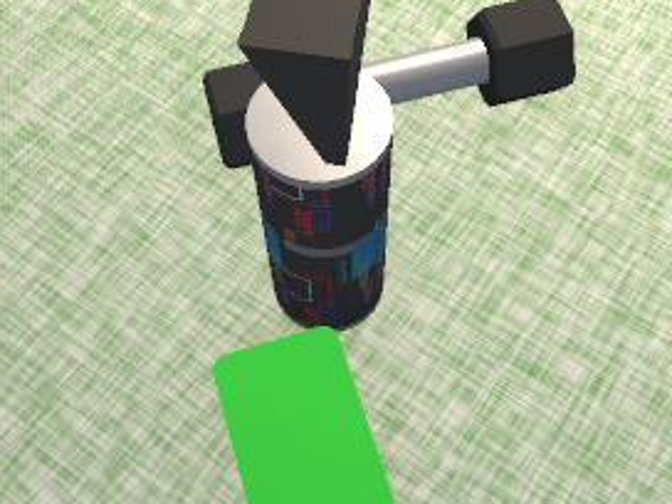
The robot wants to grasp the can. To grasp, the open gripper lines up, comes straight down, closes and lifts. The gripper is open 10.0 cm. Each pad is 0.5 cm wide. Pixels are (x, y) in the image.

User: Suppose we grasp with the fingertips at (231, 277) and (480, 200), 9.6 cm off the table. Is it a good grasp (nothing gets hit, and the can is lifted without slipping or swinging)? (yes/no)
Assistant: no
